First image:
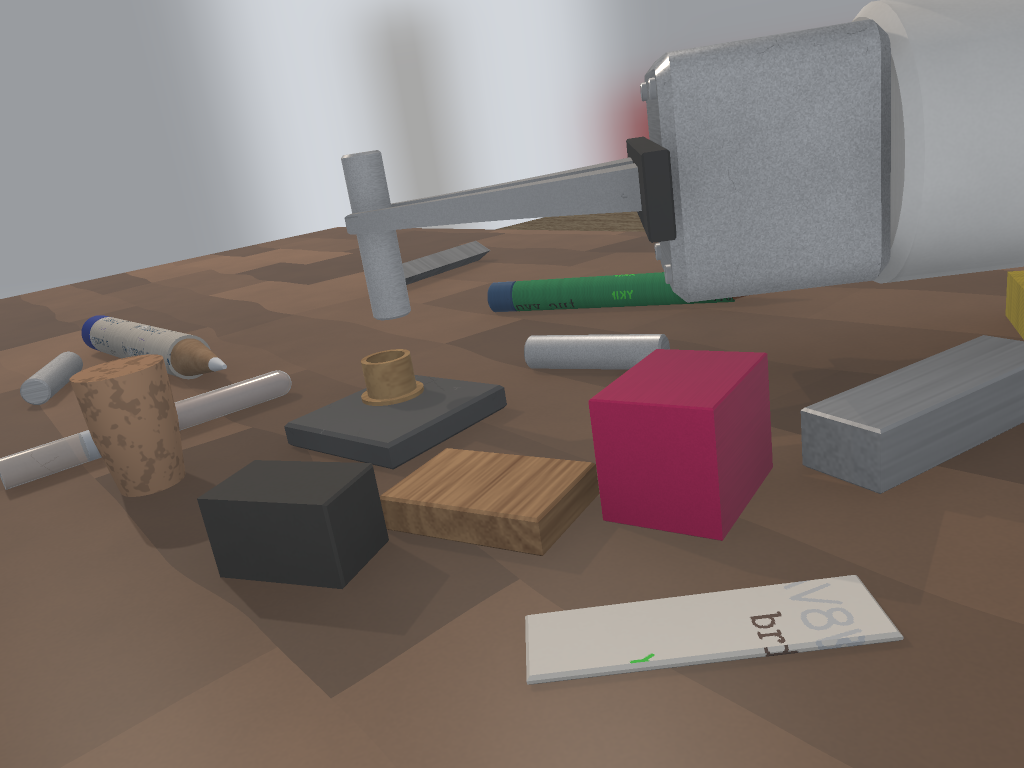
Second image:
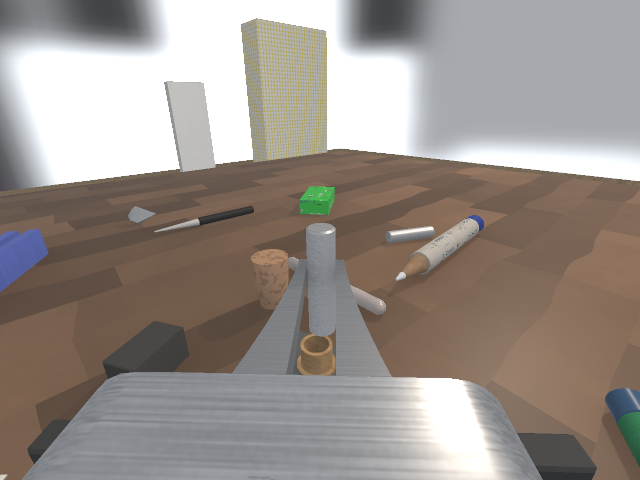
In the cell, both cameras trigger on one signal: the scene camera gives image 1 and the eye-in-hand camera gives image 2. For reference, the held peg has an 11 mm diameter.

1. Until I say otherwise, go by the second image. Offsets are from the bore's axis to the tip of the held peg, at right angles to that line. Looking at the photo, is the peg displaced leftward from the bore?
No

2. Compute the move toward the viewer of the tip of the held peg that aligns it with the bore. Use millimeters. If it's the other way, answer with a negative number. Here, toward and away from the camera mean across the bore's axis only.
-3.9

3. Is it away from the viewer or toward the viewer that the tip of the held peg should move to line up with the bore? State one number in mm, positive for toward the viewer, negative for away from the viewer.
-3.9
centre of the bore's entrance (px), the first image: [385, 356]
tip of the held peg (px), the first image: [392, 315]
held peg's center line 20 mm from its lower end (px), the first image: [379, 247]
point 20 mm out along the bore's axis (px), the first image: [371, 289]
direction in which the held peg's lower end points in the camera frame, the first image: [0.15, 0.94, 0.31]
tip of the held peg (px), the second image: [322, 329]
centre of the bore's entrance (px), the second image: [316, 344]
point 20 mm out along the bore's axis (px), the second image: [315, 306]
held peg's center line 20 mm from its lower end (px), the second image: [321, 288]
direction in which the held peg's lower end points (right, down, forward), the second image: [0.02, 0.92, 0.38]
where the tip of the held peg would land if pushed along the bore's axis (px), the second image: [322, 349]
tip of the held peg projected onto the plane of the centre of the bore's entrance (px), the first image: [399, 352]

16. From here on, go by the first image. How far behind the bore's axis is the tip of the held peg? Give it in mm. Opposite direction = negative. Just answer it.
1.7

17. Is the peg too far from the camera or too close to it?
Too far from the camera, by 1.7 mm.
